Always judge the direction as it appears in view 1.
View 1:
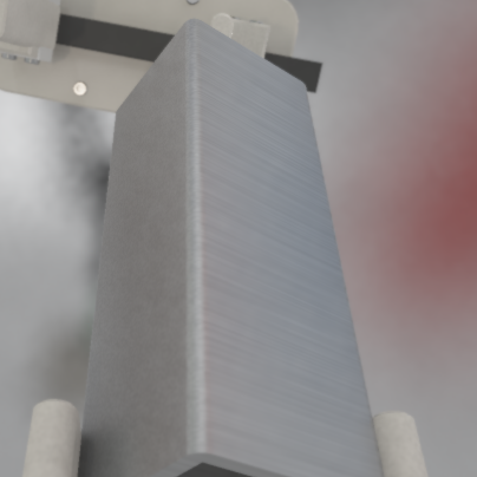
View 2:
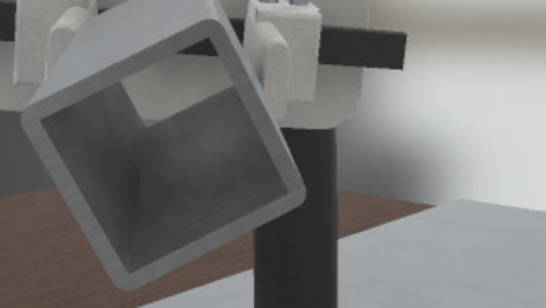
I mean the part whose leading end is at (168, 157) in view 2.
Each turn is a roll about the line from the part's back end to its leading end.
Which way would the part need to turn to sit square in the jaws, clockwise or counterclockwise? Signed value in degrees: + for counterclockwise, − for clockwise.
+31
